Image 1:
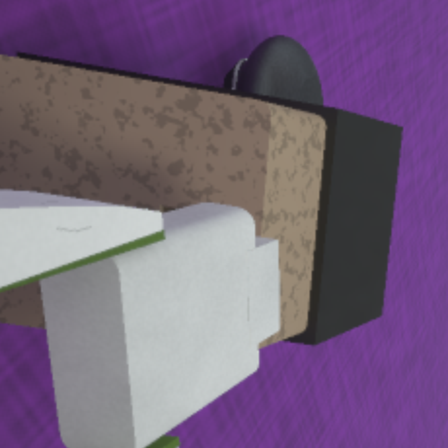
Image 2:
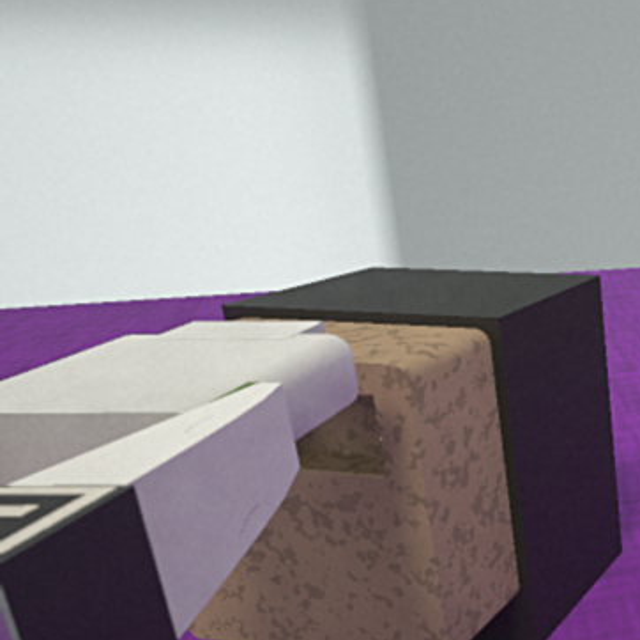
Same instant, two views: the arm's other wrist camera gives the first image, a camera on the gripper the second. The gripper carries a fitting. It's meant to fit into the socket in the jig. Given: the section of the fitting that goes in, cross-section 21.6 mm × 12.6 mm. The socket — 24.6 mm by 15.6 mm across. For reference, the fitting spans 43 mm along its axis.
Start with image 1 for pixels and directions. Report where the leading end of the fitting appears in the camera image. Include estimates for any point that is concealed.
(251, 280)

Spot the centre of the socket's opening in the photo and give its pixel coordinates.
(193, 265)

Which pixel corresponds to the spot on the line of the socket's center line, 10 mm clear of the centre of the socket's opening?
(162, 269)

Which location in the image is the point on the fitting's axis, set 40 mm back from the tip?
(102, 351)

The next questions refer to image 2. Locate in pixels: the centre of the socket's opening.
(319, 432)

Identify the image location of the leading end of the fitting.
(269, 355)

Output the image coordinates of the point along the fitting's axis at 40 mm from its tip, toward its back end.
(78, 449)

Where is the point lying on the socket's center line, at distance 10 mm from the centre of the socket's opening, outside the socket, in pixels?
(276, 453)

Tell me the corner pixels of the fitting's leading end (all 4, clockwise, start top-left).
(201, 322), (323, 321), (336, 387), (217, 388)

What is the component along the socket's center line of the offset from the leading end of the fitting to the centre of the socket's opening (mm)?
7 mm

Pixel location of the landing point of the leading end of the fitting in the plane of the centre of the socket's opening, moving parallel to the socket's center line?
(302, 344)

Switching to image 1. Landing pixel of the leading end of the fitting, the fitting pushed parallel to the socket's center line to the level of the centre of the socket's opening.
(270, 276)

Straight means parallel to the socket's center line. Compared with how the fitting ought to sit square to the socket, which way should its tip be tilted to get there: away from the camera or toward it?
Away from the camera

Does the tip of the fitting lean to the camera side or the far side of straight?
It leans to the camera side, by 5°.

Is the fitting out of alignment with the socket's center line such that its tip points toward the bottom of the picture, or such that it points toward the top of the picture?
up

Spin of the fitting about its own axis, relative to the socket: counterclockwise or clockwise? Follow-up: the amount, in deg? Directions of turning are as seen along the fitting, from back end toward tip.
0°

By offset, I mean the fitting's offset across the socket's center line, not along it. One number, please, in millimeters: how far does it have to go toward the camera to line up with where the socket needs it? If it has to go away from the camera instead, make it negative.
-16 mm

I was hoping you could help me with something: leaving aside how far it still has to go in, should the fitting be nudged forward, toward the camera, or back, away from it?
back
